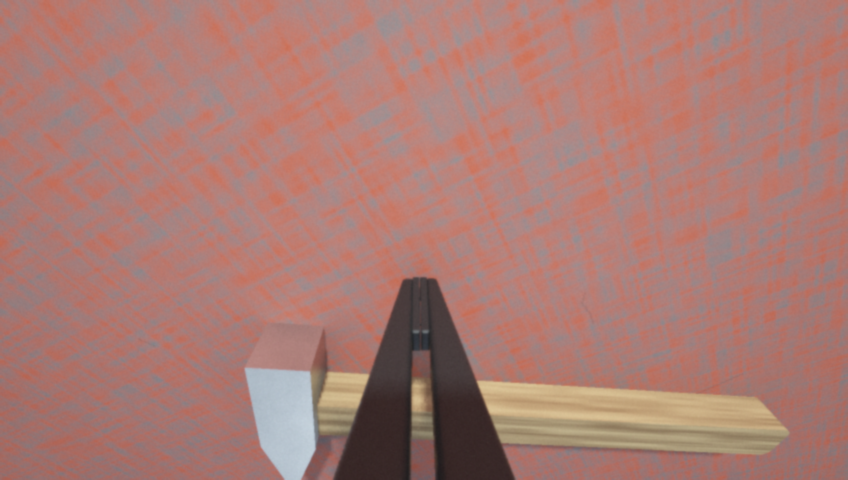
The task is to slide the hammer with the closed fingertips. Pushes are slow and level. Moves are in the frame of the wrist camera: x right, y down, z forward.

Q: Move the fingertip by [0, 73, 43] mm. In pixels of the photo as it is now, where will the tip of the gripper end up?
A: [421, 423]

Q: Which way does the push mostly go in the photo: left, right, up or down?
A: down

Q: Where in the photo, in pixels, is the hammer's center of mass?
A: [332, 404]

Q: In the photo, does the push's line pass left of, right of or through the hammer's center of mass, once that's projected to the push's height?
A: Right of it

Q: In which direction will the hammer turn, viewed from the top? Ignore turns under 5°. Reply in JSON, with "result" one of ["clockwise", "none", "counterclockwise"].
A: {"result": "clockwise"}
